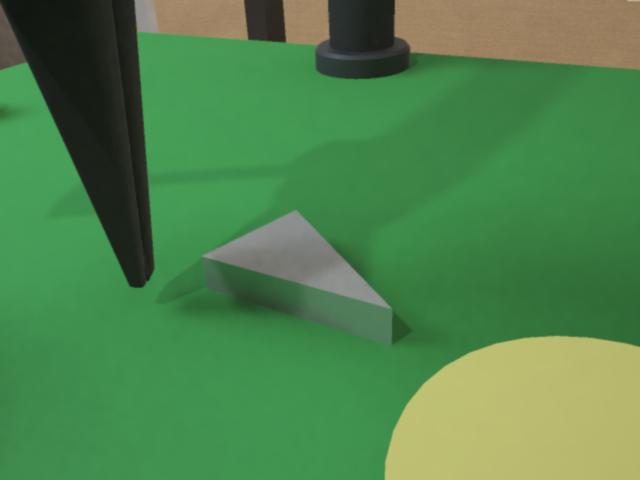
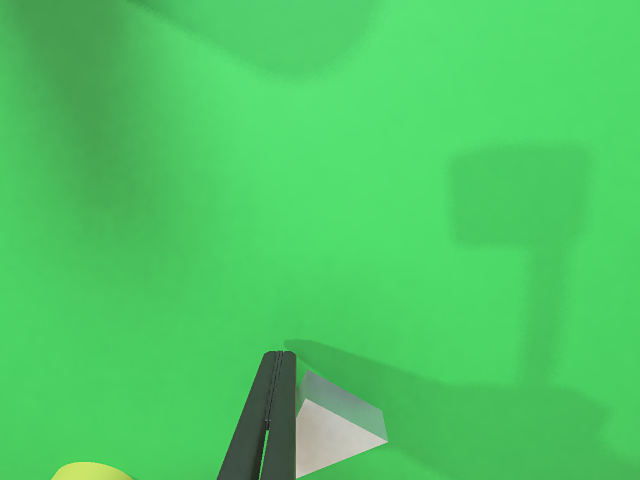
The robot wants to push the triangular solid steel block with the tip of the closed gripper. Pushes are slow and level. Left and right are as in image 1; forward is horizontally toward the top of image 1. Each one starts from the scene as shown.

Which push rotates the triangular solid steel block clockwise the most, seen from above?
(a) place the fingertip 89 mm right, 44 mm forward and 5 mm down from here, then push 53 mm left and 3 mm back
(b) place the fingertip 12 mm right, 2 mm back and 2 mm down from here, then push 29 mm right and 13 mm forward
(b)

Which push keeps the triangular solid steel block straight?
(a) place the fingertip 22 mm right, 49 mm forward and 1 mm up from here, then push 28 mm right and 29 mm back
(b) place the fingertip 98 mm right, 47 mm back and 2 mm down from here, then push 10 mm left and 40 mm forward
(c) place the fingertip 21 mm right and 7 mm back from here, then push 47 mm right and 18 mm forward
(a)

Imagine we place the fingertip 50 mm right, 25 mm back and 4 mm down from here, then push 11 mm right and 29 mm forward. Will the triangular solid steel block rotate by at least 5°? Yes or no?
No

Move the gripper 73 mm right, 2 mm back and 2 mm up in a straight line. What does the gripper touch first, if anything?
The triangular solid steel block
